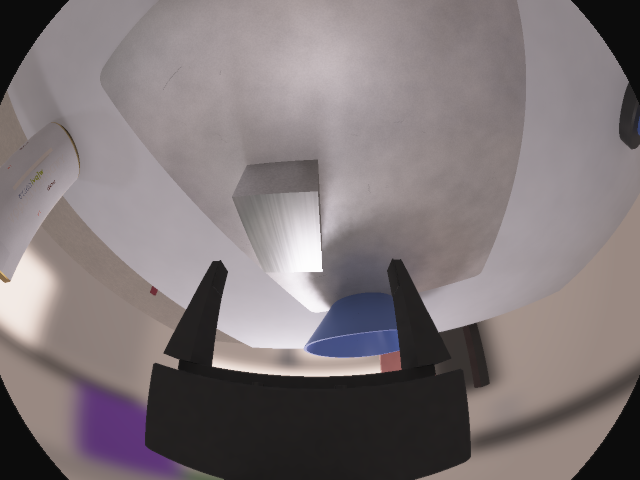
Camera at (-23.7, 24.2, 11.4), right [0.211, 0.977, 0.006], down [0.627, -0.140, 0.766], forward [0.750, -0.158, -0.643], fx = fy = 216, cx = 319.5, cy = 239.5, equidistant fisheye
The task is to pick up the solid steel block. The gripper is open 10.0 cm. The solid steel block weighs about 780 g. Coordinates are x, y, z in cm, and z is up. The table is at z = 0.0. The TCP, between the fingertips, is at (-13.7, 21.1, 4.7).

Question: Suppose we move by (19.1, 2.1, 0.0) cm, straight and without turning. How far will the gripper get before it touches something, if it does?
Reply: About 9.5 cm

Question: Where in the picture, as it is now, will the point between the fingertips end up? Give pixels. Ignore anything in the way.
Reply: (359, 339)

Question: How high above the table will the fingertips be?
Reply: 4.7 cm

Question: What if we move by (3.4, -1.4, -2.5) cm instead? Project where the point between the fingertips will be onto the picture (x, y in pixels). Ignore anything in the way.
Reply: (300, 265)

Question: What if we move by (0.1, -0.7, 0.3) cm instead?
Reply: (293, 272)

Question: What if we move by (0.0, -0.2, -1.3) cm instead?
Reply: (301, 249)

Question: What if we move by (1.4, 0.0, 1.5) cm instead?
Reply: (310, 300)

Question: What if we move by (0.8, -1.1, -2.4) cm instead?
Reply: (293, 245)

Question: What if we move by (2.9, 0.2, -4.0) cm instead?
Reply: (319, 243)

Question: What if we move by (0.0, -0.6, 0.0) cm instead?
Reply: (295, 267)

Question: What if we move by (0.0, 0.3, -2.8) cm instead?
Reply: (310, 229)
